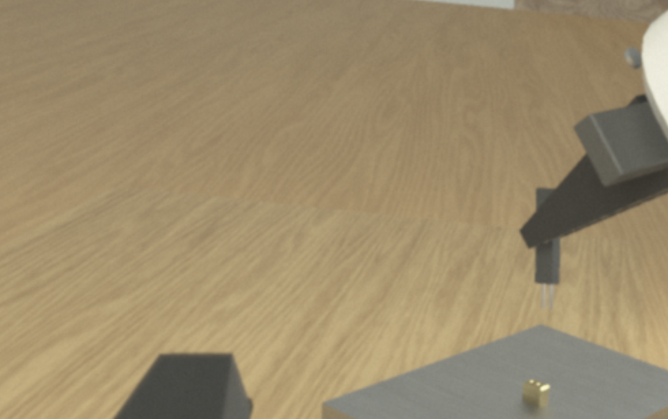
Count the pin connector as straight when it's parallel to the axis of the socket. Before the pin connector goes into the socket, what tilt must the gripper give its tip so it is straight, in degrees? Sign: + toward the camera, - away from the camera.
-13°

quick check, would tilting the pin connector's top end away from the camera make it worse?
yes

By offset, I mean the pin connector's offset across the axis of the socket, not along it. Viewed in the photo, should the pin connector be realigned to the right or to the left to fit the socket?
Left

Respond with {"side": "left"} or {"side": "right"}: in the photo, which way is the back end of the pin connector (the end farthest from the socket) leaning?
{"side": "left"}

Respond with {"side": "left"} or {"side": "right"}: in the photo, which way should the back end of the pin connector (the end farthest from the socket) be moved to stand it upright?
{"side": "right"}

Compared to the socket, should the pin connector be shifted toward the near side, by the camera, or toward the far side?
Toward the far side, 4.4 mm.
